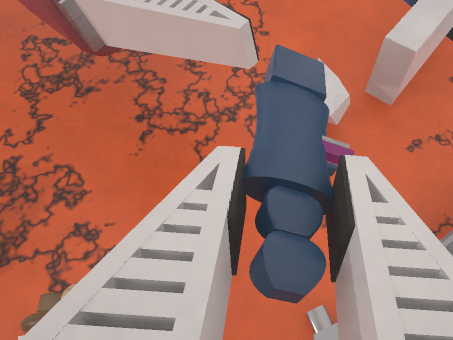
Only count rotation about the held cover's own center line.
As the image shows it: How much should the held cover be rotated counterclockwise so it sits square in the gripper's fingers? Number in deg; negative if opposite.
+17
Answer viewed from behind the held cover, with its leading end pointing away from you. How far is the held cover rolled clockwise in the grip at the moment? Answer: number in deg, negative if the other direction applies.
+17
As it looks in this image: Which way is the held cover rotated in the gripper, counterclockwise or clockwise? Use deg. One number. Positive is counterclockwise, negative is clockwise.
-17
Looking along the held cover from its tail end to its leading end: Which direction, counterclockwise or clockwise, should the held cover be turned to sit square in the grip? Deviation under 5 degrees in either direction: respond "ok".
Counterclockwise
